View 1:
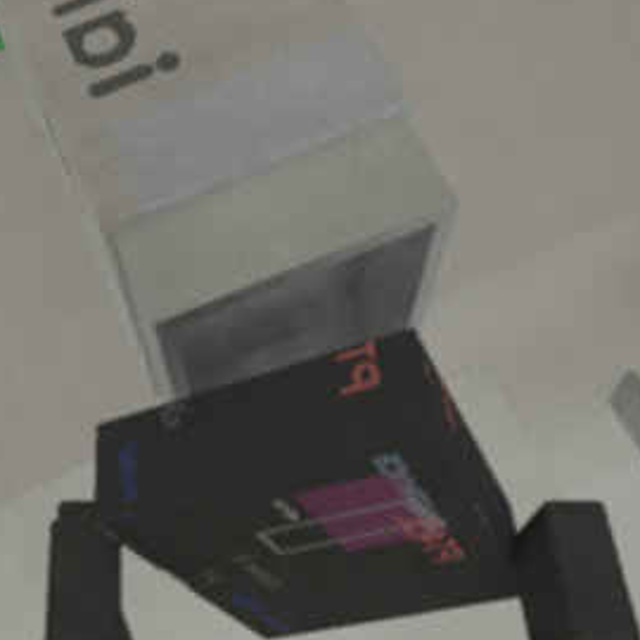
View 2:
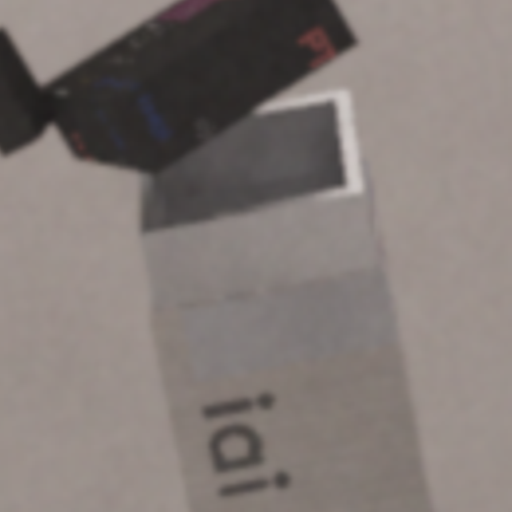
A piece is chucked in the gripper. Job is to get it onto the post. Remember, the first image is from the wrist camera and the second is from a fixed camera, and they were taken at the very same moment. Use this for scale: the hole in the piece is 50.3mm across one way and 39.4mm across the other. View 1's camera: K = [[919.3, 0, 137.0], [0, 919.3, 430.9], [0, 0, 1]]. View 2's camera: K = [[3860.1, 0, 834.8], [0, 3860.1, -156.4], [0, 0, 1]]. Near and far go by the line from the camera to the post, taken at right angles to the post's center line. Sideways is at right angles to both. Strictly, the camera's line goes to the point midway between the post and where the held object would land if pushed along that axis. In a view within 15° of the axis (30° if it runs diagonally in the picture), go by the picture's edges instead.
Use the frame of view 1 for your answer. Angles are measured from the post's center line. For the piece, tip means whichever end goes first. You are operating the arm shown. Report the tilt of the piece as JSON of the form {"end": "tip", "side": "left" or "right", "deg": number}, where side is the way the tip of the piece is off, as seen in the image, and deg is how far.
{"end": "tip", "side": "right", "deg": 17}

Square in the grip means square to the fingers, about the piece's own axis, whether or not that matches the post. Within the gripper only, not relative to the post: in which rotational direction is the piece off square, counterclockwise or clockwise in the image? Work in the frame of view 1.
Counterclockwise

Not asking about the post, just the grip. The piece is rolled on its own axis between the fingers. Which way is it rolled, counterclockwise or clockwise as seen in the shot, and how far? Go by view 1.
Counterclockwise, 30°

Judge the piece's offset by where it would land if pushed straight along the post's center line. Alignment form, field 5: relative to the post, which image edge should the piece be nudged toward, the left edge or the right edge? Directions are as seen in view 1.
Right edge

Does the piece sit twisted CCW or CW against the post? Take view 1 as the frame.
It sits twisted 21° CCW.

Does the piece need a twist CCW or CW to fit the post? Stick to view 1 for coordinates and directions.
It needs a 21° twist CW.

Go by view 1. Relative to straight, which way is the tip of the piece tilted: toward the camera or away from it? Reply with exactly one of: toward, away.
away

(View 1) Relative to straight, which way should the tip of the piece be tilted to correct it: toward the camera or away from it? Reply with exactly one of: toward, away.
toward

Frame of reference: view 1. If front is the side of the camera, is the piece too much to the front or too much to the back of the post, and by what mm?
Too much to the back, 6 mm.

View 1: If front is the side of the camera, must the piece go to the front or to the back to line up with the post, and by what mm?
To the front, 6 mm.
